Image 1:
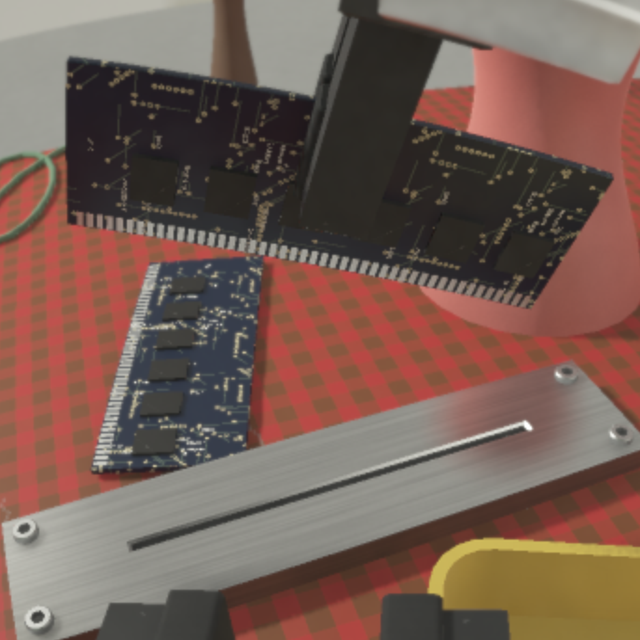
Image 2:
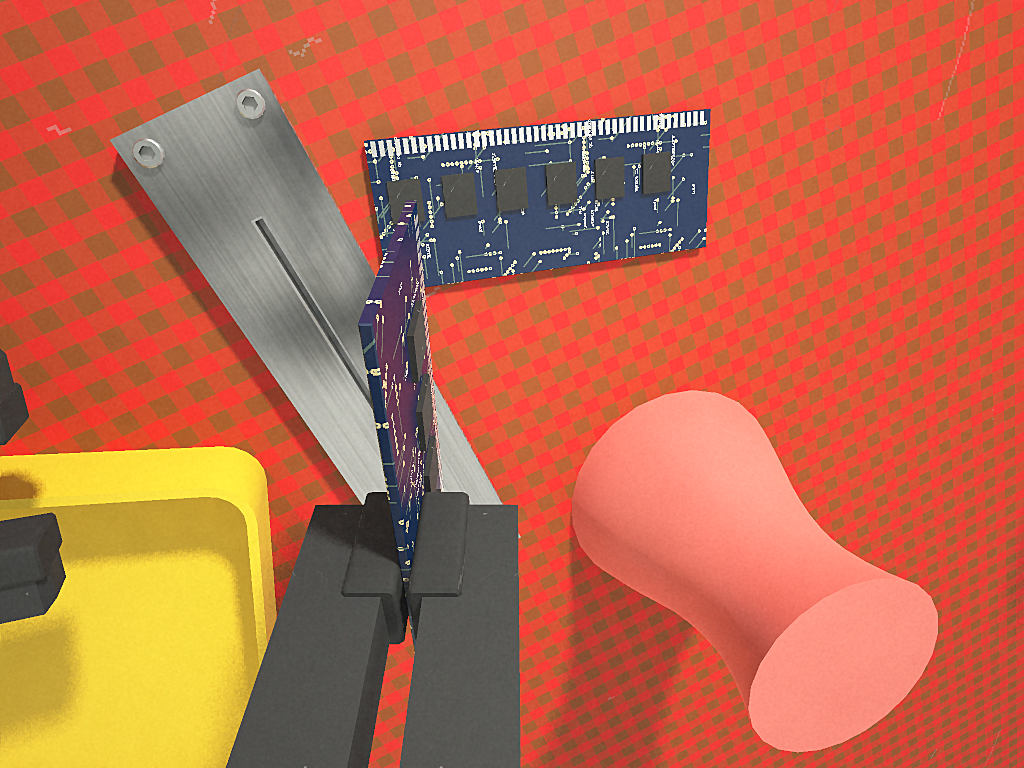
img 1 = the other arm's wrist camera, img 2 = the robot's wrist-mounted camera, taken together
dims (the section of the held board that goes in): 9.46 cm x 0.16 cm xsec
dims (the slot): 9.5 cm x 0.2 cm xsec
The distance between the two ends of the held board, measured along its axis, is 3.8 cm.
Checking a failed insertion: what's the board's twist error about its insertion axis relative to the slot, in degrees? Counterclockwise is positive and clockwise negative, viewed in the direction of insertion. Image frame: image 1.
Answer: -22°
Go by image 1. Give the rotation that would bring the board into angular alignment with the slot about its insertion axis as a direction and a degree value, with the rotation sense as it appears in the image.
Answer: anticlockwise 22 deg
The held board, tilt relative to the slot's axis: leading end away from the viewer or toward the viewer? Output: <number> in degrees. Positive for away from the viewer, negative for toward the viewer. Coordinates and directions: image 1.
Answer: 16
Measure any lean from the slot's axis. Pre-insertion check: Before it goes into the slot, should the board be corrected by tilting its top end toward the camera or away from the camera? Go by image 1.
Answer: Its top end should be tilted 16° away from the camera.
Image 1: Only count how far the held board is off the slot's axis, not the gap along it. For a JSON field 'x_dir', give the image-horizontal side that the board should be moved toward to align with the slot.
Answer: right
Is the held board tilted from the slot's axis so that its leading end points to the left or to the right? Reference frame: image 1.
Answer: left
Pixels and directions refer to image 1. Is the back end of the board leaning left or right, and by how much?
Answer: Right, 13°
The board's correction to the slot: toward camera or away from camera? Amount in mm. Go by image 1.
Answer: Toward camera, 15 mm.
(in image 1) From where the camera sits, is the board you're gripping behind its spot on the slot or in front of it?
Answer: Behind
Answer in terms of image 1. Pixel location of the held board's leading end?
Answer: (305, 261)
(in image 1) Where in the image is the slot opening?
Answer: (340, 482)
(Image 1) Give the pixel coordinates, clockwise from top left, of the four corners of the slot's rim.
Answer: (138, 539), (517, 425), (521, 430), (140, 546)
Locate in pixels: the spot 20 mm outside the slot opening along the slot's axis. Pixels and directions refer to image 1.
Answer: (336, 414)
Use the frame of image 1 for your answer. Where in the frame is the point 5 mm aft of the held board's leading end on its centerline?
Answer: (310, 243)
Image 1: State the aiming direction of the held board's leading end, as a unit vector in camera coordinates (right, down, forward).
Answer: [-0.30, 0.49, 0.82]
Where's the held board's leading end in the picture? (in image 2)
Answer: (434, 428)
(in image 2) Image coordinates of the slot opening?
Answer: (359, 382)
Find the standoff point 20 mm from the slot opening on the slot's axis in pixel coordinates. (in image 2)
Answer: (361, 410)
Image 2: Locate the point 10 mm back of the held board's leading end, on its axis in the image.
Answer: (428, 462)
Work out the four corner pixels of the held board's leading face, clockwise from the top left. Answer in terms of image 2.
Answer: (407, 214), (417, 214), (451, 566), (444, 566)
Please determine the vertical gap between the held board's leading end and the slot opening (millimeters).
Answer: 48
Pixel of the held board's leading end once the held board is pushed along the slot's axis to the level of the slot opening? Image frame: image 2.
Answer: (409, 355)
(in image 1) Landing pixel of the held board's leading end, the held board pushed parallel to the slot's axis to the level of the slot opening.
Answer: (316, 438)
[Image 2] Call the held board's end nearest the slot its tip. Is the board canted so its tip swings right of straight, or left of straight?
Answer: Right
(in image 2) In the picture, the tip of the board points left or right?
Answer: right
